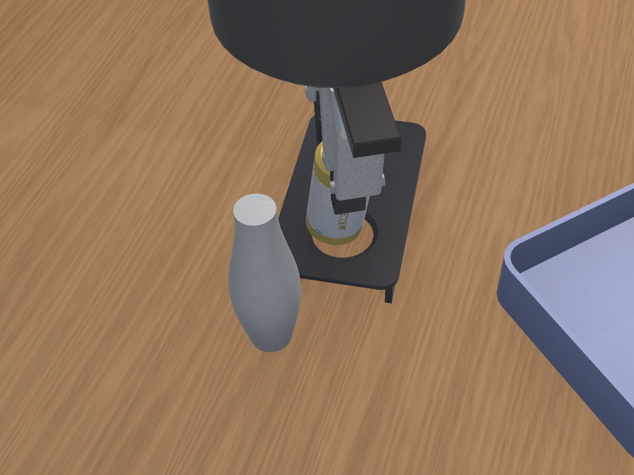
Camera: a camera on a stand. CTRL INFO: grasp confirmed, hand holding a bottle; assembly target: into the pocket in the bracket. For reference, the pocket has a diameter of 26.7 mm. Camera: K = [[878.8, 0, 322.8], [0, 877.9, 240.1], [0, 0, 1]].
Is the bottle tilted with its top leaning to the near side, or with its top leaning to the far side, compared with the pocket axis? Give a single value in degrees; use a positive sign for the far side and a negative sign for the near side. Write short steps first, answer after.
If it were straight, the bottle would be seen about 41° from end-on
It's seen about 39° from end-on
Its top leans 41 - 39 = 2° to the near side, so its leading end points to the far side
Final answer: -2
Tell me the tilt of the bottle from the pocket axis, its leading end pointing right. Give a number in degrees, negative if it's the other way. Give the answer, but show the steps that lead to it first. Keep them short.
Leading end at [333, 225]
10 mm back along its center line: [336, 210]
If it were straight, that would be at [333, 209]
The difference has a component of 3.1 px right
At about 2.36 px/mm, that's 3.1 / 2.36 = 1.3 mm
Its top leans asin(1.3 / 10) = 7° that way, so its leading end points left
Final answer: -7
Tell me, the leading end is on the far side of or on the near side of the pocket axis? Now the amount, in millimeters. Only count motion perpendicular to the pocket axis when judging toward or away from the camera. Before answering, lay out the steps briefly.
Leading end at [333, 225], pocket at [342, 231]
Gap along the axis ≈ 1.6 mm
Pushed straight in, it lands at [333, 227]
Its miss has a component of 4.4 px to the far side
Scale that way ≈ 1.74 px/mm
Offset = 4.4 / 1.74 = 2.5 mm
Final answer: Far side, 2.5 mm
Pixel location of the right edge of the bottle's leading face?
[357, 226]
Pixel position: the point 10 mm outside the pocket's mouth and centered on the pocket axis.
[342, 216]
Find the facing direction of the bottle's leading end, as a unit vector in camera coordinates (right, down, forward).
[-0.10, 0.61, 0.79]
